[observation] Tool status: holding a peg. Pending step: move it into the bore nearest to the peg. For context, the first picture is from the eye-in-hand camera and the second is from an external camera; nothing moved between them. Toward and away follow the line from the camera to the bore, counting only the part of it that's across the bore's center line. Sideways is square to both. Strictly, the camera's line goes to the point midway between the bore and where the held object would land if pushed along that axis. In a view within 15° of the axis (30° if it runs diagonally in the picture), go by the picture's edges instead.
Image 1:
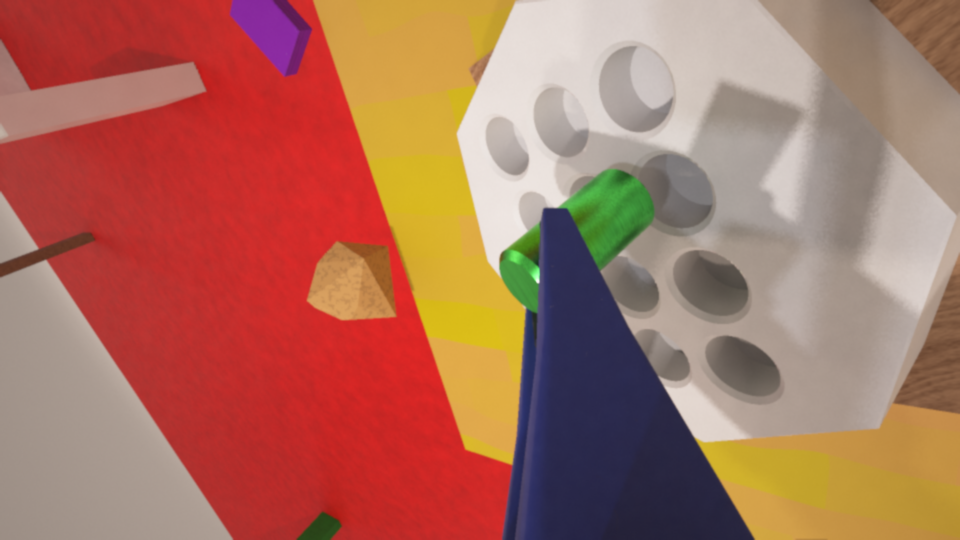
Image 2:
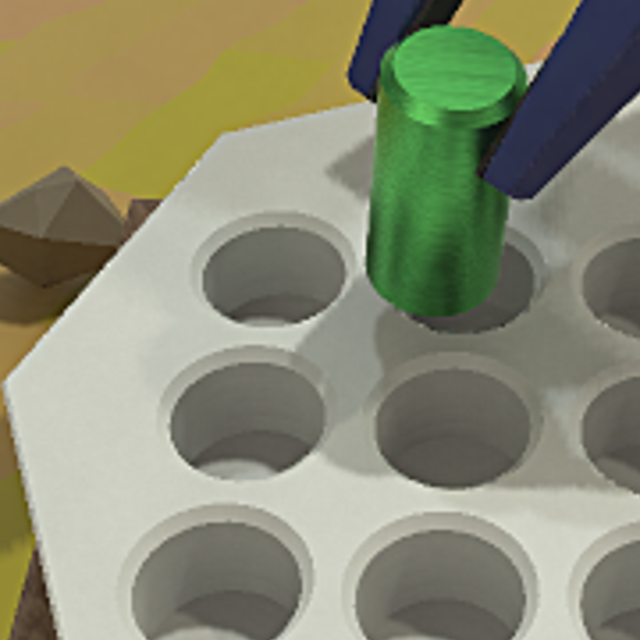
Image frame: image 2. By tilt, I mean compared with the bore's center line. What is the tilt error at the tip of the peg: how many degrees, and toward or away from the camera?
5.1° away from the camera
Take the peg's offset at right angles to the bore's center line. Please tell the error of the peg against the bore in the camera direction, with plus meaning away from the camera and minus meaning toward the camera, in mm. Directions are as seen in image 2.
-8 mm
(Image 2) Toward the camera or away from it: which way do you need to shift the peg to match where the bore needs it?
Away
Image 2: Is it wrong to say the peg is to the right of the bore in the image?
Yes
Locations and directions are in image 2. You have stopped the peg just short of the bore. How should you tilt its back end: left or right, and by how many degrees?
Left, 5.2°
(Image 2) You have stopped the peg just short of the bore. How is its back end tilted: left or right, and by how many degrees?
Right, 5.2°
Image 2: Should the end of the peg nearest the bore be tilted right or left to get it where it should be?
right
